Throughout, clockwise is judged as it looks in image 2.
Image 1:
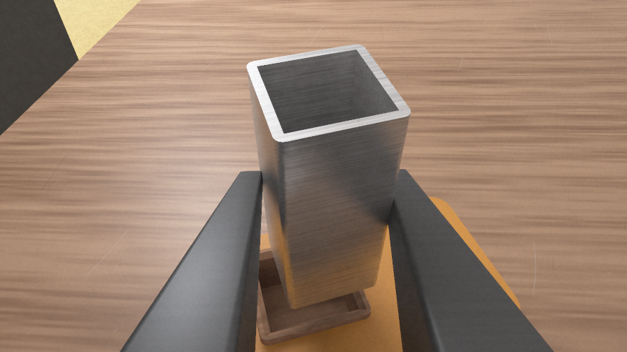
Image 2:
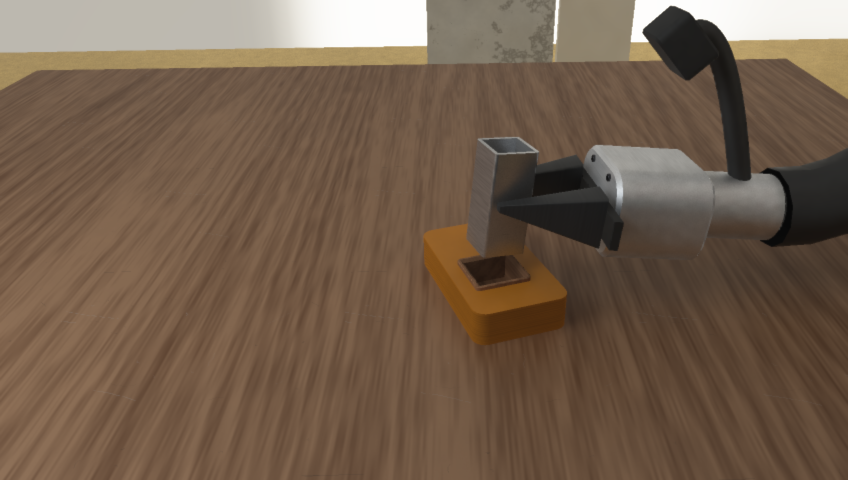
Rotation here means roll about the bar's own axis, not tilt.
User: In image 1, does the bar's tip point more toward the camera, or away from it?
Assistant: Away

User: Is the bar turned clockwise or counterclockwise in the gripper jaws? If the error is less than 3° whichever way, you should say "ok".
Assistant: Counterclockwise
